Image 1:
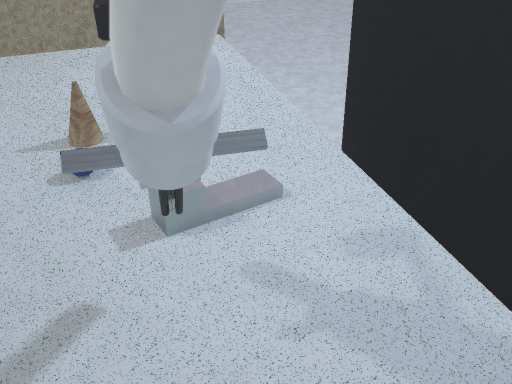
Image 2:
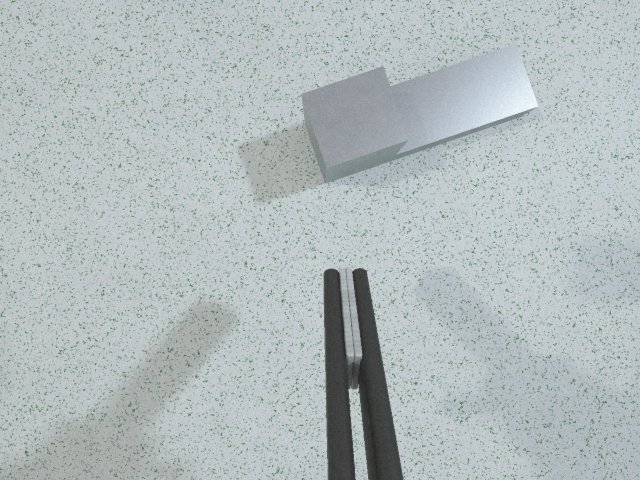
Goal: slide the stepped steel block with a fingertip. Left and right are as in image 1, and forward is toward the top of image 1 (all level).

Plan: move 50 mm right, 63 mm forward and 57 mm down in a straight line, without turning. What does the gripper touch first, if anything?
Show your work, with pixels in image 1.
Path of the gripper's tip: (170, 203) to (237, 216)
Height above the table: 74 mm to 17 mm
Nothing is in the way.
Answer: Nothing
